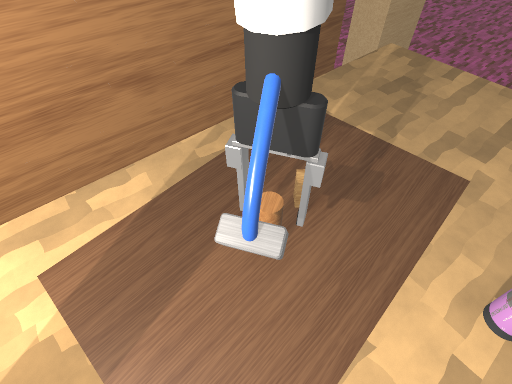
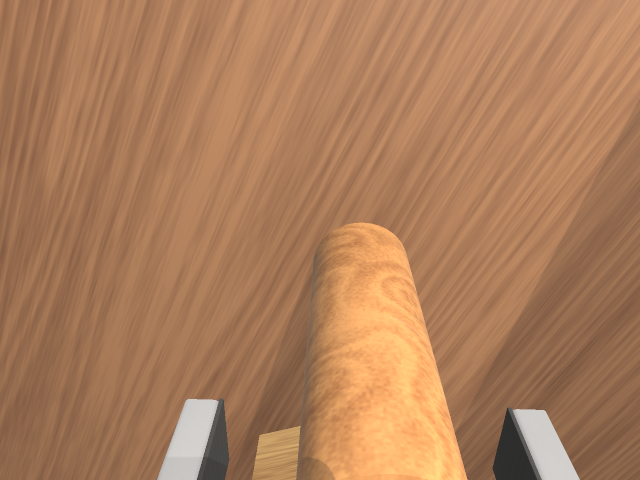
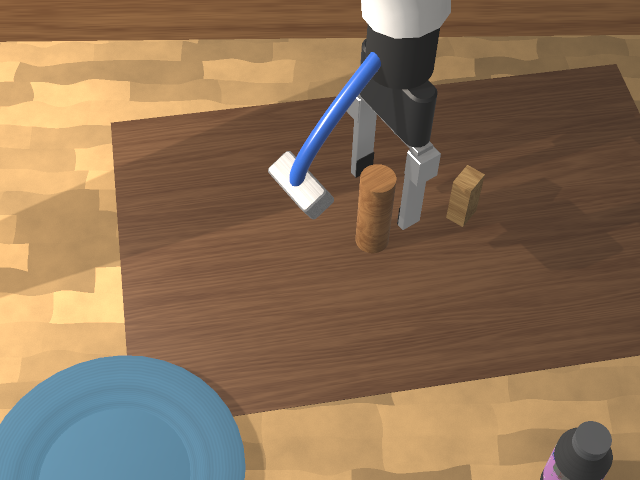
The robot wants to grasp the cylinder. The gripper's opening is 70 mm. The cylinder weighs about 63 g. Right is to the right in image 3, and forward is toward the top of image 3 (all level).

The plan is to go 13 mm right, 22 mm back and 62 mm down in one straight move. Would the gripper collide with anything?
Yes.
